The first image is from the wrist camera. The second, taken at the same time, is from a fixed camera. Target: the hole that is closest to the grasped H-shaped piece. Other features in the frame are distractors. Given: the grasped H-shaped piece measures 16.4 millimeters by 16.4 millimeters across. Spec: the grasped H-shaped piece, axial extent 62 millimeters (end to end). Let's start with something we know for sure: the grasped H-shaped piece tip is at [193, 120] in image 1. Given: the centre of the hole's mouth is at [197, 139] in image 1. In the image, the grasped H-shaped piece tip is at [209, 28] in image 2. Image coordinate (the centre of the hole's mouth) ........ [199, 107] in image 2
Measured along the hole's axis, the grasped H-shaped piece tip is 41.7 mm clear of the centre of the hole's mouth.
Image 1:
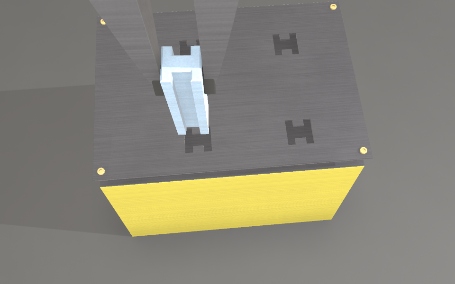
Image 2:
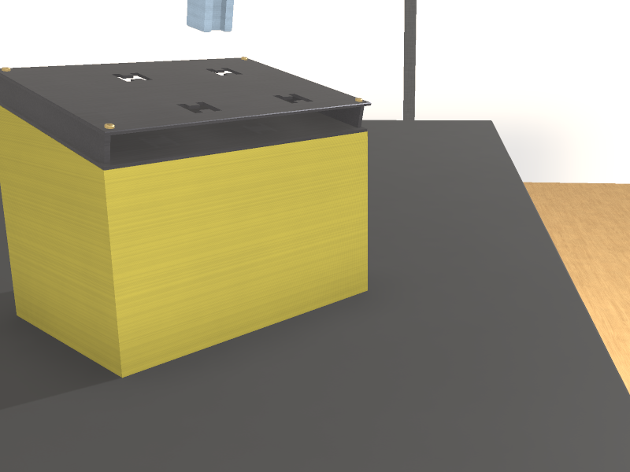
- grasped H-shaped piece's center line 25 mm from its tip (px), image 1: [189, 101]
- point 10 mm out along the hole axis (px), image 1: [196, 134]
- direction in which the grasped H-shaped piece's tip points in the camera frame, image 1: [0.00, 0.33, 0.94]
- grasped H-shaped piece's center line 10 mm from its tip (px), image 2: [210, 8]
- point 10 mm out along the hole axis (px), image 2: [200, 88]
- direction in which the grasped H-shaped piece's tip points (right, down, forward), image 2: [-0.12, 0.91, 0.40]
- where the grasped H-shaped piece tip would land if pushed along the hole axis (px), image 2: [203, 109]
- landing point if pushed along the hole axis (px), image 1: [197, 145]
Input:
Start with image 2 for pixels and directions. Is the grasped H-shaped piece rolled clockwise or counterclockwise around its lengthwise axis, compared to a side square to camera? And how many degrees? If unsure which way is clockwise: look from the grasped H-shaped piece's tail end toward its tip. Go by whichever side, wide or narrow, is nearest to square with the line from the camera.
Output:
33.0° counterclockwise
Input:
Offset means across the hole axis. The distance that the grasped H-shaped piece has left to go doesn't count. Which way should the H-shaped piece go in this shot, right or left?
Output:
It should go left.
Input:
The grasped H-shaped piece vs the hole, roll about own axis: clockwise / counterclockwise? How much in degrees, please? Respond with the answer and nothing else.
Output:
3.6° clockwise
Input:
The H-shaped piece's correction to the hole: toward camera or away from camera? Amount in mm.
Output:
Away from camera, 3 mm.
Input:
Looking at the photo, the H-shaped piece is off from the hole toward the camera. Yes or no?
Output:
Yes
